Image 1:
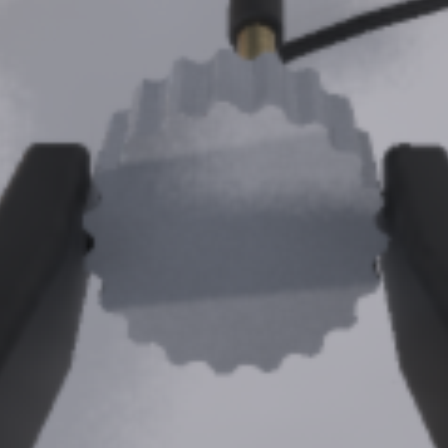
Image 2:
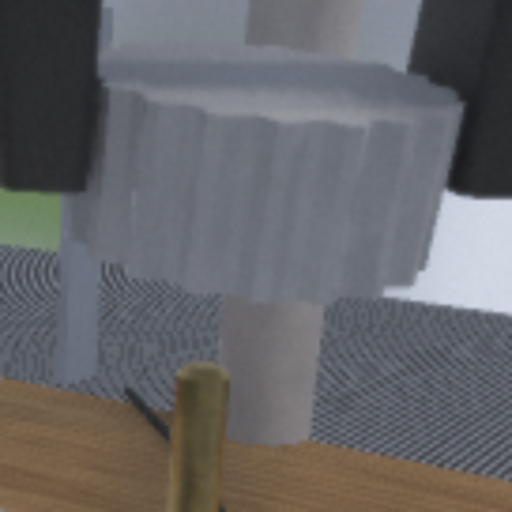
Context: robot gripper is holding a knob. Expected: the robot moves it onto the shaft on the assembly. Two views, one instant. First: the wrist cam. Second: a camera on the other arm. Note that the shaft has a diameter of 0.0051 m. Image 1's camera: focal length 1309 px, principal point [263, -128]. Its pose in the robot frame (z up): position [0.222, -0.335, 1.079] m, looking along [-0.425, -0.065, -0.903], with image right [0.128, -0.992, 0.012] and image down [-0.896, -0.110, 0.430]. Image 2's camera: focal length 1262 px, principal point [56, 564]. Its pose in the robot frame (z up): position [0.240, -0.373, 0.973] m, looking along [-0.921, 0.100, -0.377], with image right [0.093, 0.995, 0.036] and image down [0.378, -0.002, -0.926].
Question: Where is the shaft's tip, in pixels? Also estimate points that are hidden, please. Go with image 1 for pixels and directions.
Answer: [257, 120]
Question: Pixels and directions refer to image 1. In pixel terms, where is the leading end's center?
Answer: [235, 178]
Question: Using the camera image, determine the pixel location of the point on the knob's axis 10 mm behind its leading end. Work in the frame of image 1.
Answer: [235, 223]
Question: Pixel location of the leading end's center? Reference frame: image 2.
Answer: [243, 239]
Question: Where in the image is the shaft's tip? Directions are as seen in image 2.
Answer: [204, 364]
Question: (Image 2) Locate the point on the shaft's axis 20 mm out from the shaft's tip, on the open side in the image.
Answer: [222, 138]
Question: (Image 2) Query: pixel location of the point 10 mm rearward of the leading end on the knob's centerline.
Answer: [260, 125]
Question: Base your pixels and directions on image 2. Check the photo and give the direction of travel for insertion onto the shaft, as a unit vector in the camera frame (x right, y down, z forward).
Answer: [-0.04, 0.93, 0.38]
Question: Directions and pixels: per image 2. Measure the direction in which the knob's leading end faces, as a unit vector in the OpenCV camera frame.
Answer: [-0.07, 0.84, 0.53]
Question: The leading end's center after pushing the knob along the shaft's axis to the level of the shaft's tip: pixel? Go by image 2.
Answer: [231, 365]
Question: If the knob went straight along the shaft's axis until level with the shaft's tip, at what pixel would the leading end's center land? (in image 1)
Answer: [236, 118]
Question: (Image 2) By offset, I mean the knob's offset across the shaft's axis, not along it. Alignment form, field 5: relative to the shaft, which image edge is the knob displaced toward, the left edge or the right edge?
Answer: Right edge
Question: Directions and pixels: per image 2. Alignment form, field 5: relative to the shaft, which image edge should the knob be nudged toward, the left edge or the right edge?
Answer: Left edge
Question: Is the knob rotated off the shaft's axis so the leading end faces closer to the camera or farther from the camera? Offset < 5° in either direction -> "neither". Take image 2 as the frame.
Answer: Farther
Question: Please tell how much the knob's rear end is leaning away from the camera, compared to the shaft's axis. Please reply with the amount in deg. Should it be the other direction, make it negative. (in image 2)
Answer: -10
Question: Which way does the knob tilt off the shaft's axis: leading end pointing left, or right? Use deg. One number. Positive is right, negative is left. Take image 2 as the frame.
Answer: -3
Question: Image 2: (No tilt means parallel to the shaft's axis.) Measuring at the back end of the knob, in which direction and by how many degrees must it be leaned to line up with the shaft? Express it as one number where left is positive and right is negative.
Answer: +3°
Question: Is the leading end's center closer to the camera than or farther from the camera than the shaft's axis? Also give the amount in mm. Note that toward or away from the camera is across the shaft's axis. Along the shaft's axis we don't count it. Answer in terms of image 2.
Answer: Farther, 0.6 mm
